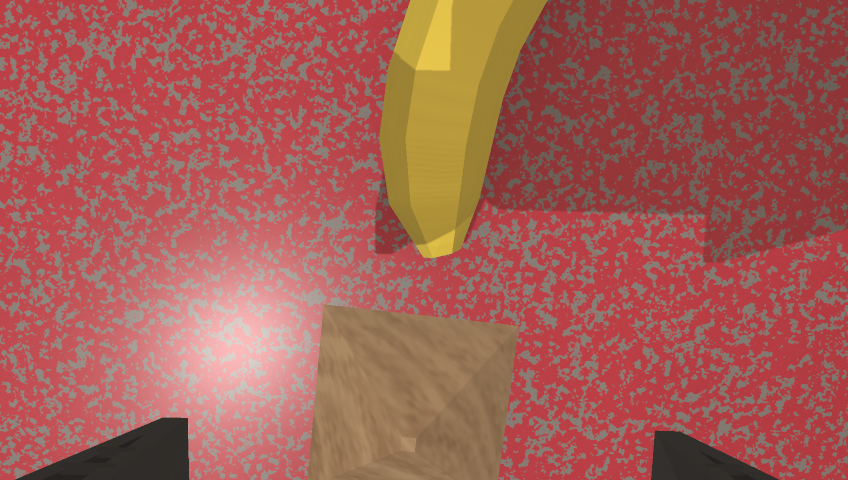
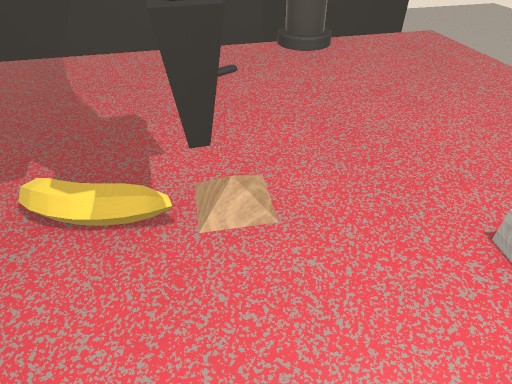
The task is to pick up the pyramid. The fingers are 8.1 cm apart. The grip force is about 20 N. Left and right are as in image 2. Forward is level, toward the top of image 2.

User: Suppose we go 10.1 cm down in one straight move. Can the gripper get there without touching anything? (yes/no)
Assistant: no
